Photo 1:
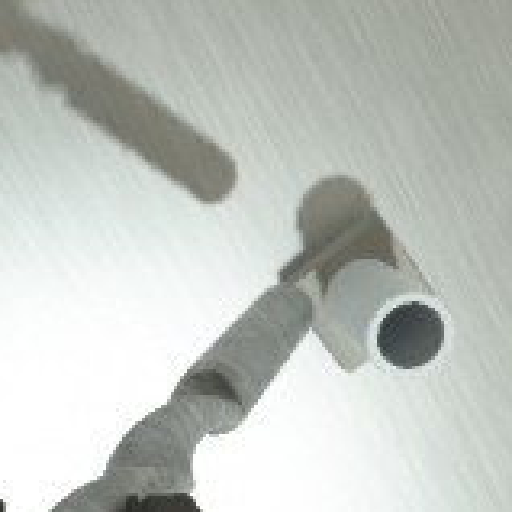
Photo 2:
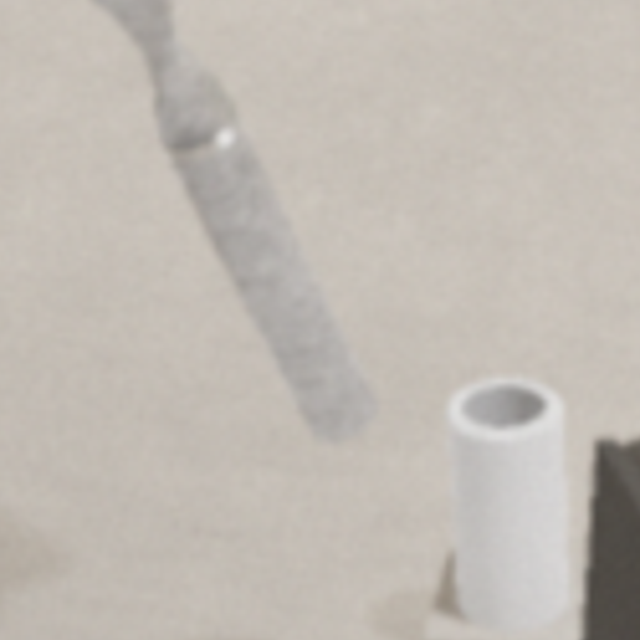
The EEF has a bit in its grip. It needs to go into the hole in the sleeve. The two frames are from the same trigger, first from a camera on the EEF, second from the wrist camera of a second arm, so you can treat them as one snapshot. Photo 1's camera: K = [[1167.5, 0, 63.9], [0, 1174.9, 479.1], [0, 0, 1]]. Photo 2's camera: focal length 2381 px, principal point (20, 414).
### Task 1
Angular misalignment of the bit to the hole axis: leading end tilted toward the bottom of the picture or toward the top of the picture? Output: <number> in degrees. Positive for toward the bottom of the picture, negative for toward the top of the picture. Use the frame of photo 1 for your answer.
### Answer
-1

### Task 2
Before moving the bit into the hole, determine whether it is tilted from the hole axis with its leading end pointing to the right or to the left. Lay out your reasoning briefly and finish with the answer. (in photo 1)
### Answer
Leading end at (285, 312)
50 mm back along its center line: (197, 416)
If it were straight, that would be at (377, 418)
The difference has a component of 173.8 px to the left
At about 10.01 px/mm, that's 173.8 / 10.01 = 17.4 mm
Its rear end leans asin(17.4 / 50) = 20° that way, so its leading end points to the right
=> Right

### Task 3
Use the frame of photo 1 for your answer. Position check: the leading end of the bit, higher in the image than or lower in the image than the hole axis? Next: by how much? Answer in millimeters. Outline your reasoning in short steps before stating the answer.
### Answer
Leading end at (285, 312), hole at (410, 335)
Gap along the axis ≈ 4.9 mm
Pushed straight in, it lands at (279, 305)
Its miss has a component of 31.0 px toward the top of the picture
Scale that way ≈ 6.94 px/mm
Offset = 31.0 / 6.94 = 4.5 mm
=> 4.5 mm higher
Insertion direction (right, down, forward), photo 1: [0.00, -0.34, 0.94]
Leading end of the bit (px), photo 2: (344, 419)
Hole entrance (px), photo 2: (504, 406)
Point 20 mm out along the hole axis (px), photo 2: (496, 252)
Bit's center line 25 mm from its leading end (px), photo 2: (266, 263)
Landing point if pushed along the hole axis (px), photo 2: (348, 456)
